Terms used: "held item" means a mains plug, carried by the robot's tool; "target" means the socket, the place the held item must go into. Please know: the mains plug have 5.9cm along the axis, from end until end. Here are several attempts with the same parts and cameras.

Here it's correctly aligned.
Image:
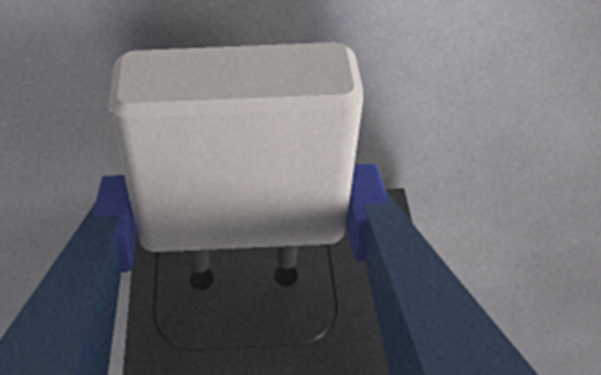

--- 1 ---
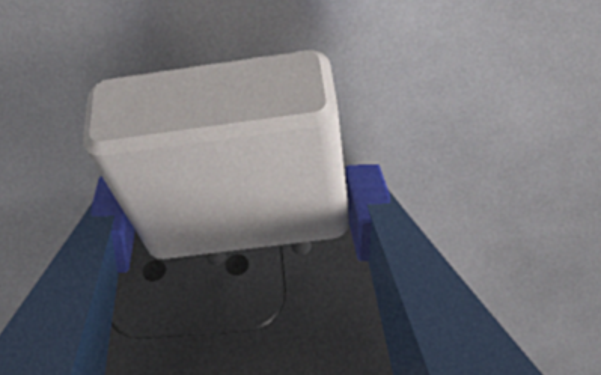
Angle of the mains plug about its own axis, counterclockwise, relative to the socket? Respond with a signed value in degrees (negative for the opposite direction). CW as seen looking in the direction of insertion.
0.0
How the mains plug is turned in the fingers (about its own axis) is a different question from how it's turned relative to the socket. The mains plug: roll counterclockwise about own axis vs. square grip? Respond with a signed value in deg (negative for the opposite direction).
0.8
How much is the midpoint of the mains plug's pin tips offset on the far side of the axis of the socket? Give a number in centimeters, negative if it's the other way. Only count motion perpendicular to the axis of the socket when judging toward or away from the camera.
-0.26
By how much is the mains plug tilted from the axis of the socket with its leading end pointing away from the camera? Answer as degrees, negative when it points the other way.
7.7
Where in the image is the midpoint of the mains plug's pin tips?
[258, 251]
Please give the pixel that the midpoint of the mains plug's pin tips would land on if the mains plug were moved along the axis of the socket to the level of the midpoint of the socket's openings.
[260, 266]
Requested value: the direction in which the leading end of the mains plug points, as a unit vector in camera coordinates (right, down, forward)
[0.16, 0.63, 0.76]

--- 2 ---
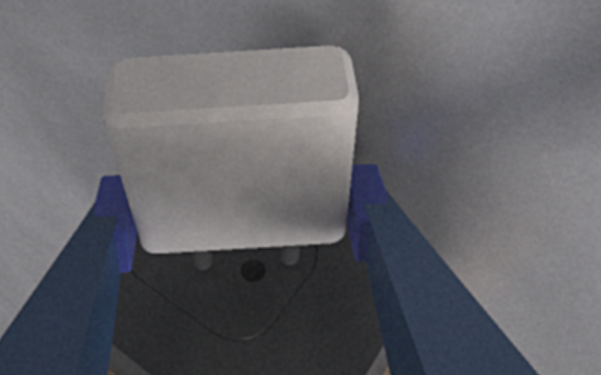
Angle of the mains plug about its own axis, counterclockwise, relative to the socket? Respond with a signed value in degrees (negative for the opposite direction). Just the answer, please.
38.7
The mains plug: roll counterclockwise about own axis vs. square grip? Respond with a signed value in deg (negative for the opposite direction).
0.0
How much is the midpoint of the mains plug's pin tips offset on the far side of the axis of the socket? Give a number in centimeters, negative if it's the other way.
-0.48
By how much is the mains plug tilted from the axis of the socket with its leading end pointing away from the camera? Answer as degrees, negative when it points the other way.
0.0
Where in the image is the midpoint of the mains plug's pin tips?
[246, 259]
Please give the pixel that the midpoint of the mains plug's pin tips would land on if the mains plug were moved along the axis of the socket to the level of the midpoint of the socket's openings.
[246, 264]
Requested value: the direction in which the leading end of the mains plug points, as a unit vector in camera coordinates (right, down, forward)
[0.05, 0.70, 0.71]

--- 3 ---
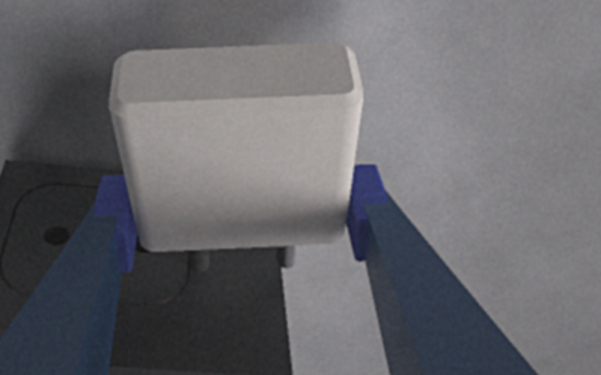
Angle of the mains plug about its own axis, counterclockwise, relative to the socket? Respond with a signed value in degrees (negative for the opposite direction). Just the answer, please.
0.5
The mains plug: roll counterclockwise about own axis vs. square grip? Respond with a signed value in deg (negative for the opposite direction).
0.0
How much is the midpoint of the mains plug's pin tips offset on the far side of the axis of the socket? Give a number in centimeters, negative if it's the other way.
-0.21
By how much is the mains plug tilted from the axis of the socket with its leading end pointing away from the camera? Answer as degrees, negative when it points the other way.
10.8
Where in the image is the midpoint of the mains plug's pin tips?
[243, 262]
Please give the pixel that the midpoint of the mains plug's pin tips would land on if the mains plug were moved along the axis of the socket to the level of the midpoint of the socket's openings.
[241, 270]
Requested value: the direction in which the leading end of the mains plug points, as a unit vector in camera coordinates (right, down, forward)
[0.02, 0.73, 0.69]

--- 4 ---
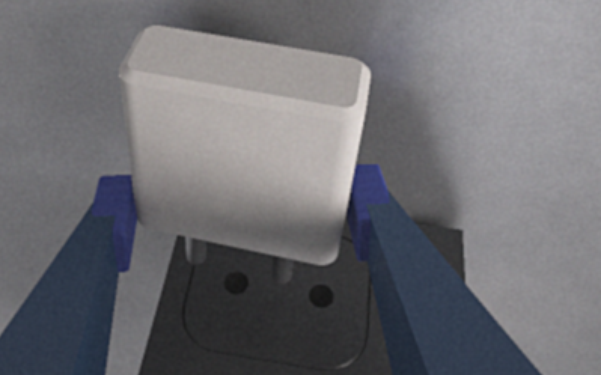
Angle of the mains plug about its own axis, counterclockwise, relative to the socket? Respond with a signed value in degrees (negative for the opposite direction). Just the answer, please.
-3.0
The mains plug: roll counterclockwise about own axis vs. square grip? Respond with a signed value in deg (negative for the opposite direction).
-15.2
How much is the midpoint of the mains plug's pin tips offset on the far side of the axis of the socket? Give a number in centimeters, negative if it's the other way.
0.20
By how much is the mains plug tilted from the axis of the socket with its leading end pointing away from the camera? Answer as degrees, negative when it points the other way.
-2.6
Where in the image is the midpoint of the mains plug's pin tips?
[238, 266]
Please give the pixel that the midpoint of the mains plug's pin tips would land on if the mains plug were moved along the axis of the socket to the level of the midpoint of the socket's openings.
[239, 281]
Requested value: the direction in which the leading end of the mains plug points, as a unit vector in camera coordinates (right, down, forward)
[-0.02, 0.76, 0.65]

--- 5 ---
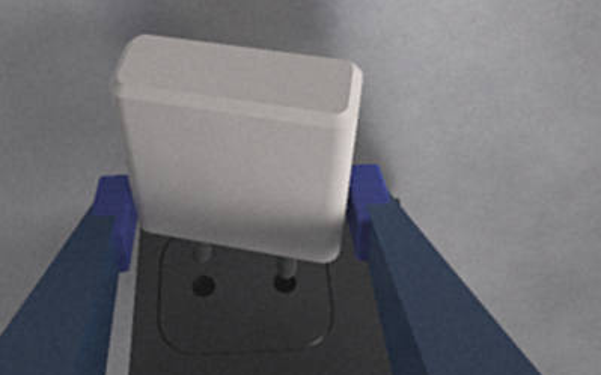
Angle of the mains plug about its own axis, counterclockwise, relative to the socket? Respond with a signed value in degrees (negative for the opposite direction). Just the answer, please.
-14.1
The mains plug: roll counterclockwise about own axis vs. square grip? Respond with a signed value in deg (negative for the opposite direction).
-14.1
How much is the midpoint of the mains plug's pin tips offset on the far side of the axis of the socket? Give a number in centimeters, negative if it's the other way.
-0.21
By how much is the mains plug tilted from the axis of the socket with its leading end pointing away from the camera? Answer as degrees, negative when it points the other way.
0.0
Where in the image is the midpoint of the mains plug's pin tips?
[243, 262]
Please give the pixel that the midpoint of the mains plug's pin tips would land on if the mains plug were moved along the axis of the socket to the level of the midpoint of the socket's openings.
[244, 292]
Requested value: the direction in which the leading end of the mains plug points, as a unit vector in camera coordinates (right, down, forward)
[0.02, 0.73, 0.69]

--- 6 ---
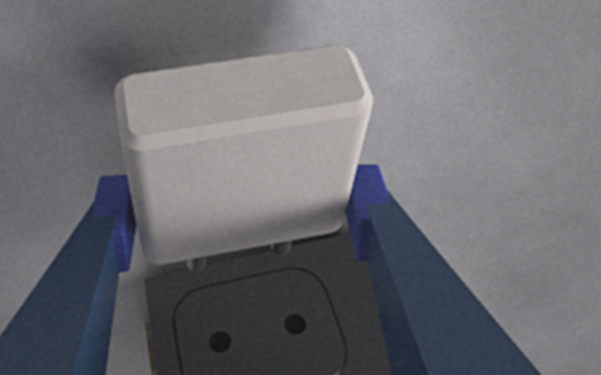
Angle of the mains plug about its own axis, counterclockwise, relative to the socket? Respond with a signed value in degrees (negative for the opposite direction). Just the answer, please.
-1.2
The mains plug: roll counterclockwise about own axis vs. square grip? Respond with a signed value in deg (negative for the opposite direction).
9.6
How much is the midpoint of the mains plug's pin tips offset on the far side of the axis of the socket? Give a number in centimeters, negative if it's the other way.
0.21
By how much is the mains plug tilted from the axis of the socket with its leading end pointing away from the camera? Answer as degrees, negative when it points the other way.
9.1
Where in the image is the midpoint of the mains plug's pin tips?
[239, 255]
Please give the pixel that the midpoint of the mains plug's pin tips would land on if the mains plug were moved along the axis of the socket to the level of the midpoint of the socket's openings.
[244, 326]
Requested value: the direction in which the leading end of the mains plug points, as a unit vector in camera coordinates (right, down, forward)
[-0.02, 0.66, 0.75]

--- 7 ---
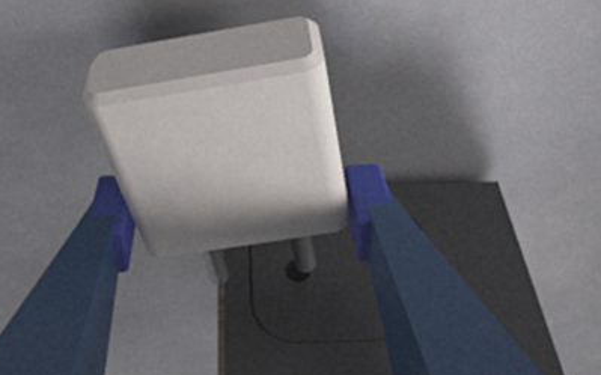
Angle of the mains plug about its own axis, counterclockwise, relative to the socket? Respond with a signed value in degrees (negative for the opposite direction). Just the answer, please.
0.9
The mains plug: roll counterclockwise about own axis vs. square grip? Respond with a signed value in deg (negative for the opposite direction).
-0.7
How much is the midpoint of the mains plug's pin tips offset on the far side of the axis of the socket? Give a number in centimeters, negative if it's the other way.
-0.41
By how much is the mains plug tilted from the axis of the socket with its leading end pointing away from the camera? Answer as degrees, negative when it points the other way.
-6.2
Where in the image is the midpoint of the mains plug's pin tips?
[262, 271]
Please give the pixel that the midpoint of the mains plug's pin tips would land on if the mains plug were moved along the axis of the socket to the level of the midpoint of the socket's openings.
[262, 278]
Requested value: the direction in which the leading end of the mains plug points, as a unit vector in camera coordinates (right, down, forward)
[0.20, 0.79, 0.58]
